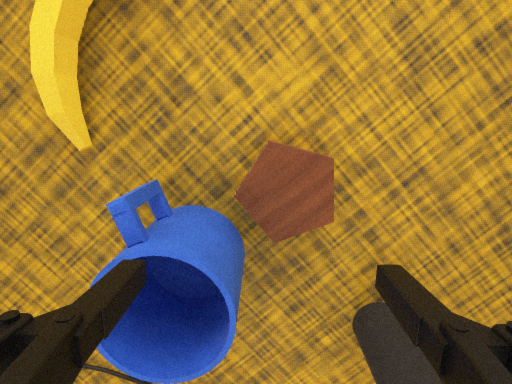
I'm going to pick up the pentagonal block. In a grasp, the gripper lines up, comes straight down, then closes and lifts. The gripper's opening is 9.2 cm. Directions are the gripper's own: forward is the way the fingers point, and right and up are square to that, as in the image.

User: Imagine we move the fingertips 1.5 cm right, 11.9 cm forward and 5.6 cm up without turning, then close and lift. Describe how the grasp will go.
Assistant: The fingers miss it, and close on air.
